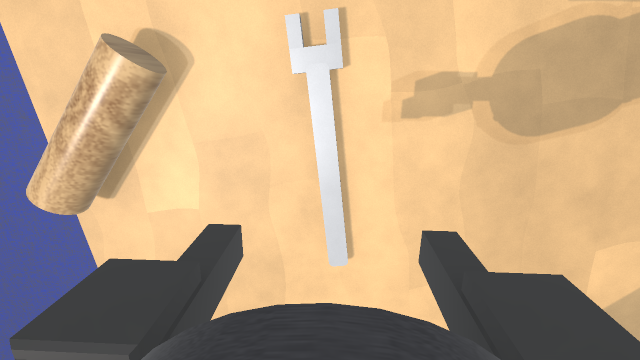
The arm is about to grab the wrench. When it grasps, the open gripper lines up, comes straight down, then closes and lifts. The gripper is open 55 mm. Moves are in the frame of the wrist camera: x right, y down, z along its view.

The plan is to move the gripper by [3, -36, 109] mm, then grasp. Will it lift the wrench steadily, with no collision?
No.
